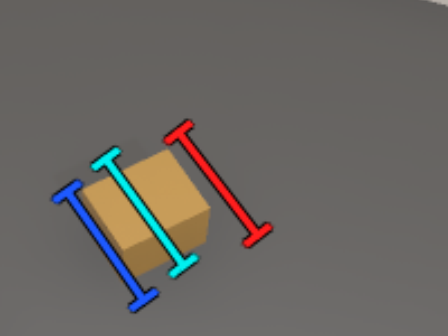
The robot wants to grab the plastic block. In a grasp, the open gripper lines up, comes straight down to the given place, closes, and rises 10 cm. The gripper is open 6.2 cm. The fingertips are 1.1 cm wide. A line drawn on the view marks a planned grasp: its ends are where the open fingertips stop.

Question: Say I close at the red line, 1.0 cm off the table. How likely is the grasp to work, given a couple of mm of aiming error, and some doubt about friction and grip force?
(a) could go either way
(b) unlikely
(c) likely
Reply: b
